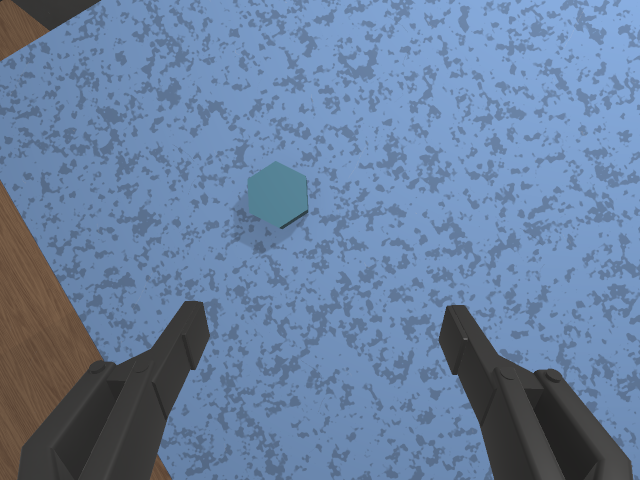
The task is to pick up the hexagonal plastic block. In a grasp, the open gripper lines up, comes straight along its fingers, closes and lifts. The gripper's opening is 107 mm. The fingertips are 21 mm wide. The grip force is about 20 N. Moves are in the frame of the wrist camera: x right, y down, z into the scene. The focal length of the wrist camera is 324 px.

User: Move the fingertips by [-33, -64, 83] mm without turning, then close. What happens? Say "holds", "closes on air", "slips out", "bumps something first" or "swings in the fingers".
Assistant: closes on air

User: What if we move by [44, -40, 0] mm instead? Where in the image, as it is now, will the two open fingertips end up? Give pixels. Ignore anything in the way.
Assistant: [303, 232] and [538, 235]

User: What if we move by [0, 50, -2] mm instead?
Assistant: [205, 431] and [443, 436]

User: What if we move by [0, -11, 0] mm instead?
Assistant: [206, 294] and [441, 298]

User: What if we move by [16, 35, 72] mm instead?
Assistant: [267, 345] and [425, 348]
